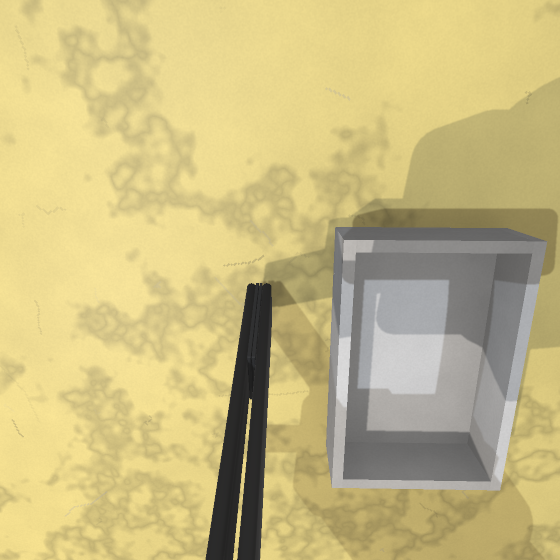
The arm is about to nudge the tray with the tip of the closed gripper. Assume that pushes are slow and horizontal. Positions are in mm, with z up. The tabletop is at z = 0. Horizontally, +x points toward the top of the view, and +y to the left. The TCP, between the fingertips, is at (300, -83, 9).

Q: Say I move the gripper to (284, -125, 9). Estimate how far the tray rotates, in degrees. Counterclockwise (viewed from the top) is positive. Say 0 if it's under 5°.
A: 0

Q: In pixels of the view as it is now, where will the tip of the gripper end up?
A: (373, 340)

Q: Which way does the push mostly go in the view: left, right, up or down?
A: right

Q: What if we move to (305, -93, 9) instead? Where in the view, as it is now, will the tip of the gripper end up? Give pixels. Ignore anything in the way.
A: (287, 288)

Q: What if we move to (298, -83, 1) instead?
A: (261, 297)

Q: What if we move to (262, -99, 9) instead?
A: (302, 392)
